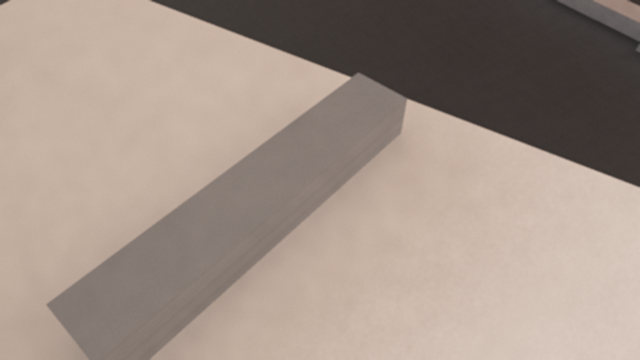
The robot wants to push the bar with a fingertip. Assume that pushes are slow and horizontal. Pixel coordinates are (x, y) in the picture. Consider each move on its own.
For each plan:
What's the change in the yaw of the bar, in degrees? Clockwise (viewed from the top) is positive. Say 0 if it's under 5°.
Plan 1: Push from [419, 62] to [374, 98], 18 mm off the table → 0
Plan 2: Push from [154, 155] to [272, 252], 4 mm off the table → -28
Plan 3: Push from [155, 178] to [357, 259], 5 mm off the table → -40
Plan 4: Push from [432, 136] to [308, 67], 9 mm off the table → -29
